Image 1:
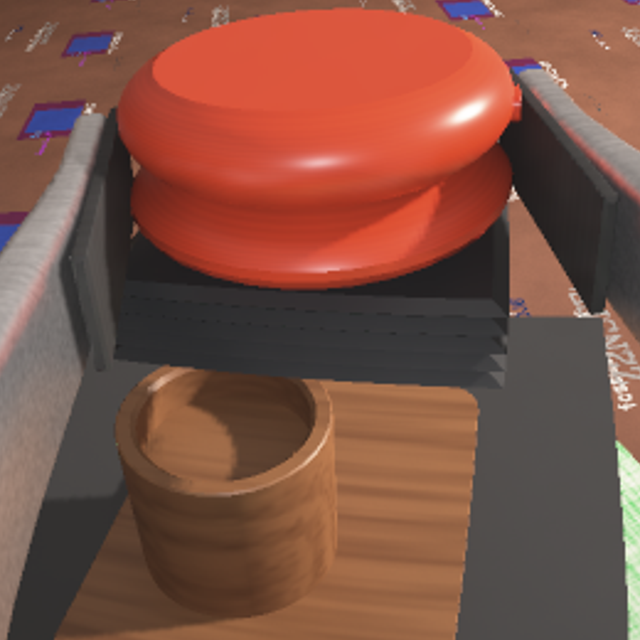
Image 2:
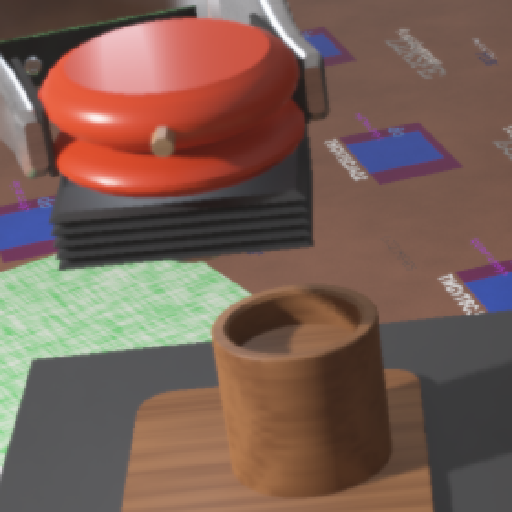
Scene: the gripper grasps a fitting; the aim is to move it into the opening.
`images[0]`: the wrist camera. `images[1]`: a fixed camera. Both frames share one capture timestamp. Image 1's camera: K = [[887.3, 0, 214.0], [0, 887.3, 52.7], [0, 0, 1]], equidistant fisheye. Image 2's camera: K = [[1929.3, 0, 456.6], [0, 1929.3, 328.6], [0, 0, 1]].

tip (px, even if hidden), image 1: [329, 332]
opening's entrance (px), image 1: [222, 415]
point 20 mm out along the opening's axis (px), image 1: [210, 331]
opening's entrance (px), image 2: [294, 320]
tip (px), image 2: [196, 248]
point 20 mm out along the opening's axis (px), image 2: [284, 245]
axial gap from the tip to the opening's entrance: 21.6 mm
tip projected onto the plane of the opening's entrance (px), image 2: [209, 329]
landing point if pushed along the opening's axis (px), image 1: [333, 425]

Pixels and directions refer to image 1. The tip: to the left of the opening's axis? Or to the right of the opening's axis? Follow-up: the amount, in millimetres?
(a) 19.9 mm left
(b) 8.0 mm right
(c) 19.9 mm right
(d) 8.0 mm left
c

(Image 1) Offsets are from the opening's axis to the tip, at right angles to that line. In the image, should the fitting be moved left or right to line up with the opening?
Left

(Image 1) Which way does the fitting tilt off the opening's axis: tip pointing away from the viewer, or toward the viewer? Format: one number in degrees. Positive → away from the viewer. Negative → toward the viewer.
-2

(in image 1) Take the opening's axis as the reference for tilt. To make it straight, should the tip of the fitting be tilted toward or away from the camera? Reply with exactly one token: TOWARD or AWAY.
AWAY

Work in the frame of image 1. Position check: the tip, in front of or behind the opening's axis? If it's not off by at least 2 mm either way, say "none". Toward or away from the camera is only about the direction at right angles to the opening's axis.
in front

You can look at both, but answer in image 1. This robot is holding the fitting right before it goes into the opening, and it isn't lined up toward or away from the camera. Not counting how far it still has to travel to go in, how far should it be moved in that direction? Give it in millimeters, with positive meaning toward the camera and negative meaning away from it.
-5.7 mm
